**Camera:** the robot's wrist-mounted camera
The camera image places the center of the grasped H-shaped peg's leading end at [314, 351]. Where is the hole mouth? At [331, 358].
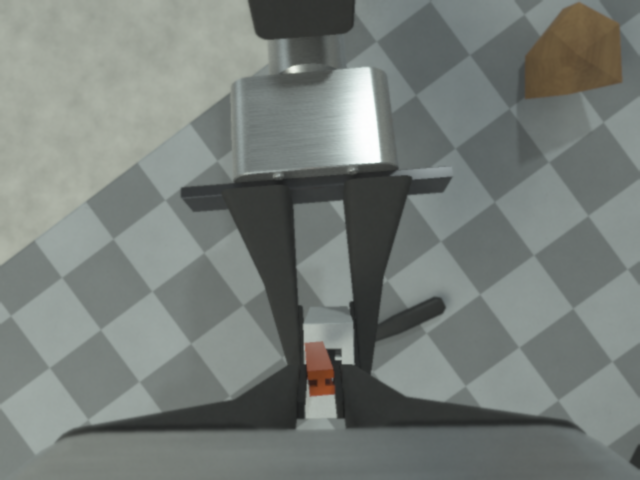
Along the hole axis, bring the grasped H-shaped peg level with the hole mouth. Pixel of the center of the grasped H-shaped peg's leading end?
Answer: [314, 347]
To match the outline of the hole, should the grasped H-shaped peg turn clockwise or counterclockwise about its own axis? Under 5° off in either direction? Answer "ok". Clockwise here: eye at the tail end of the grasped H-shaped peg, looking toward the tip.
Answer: ok
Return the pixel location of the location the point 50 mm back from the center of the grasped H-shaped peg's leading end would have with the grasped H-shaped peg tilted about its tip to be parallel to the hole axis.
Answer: [308, 385]
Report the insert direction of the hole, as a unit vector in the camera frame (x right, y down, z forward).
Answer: [0.02, 0.03, 1.00]
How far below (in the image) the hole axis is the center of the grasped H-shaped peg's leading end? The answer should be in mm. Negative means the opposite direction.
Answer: -4.3
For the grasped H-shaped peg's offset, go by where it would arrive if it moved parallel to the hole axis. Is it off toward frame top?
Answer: Yes
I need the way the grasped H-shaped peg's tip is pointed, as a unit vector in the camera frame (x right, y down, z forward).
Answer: [-0.05, 0.06, 1.00]
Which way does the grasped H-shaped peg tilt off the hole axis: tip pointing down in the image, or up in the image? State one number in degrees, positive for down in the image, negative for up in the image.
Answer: 1
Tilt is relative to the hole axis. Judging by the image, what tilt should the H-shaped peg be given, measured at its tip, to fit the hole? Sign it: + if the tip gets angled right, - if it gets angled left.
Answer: 4°
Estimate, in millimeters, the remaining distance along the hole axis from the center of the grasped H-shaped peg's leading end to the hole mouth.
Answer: Can't tell exactly from nearly end-on: about 0 to 21 mm. A look from the side would help.
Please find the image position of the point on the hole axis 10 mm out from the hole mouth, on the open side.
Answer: [332, 364]
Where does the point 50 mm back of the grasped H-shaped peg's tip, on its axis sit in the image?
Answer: [320, 380]
